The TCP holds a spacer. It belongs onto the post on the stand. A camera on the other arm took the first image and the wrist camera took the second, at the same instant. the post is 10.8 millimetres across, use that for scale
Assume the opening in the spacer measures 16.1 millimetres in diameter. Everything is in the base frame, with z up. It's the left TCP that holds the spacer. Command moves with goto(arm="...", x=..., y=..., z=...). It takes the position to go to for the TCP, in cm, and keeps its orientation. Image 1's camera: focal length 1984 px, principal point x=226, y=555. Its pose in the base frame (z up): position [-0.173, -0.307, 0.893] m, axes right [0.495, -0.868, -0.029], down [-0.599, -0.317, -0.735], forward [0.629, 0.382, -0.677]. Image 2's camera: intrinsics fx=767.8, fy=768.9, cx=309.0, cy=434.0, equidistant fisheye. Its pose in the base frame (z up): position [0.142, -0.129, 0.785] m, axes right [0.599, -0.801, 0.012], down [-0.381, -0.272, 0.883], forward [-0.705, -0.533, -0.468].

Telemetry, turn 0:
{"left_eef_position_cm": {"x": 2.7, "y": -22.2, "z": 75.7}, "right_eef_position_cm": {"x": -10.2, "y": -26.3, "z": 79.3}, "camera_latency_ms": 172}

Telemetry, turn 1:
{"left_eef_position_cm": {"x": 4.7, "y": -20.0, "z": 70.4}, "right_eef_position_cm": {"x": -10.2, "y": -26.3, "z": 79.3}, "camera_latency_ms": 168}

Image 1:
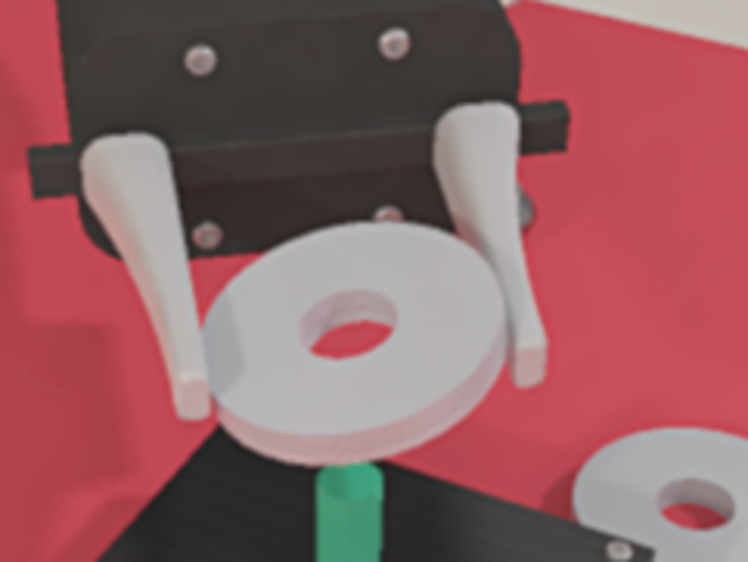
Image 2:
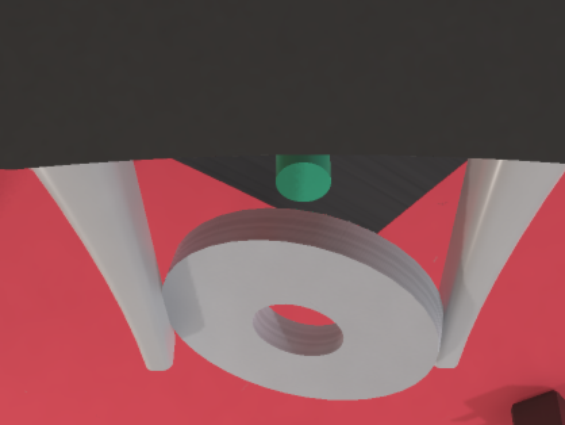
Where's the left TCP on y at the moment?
-20.0

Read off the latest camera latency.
168 ms

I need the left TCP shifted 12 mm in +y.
goto(arm="left", x=4.7, y=-18.8, z=70.4)

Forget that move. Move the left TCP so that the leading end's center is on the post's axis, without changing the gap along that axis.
goto(arm="left", x=4.9, y=-19.9, z=70.4)
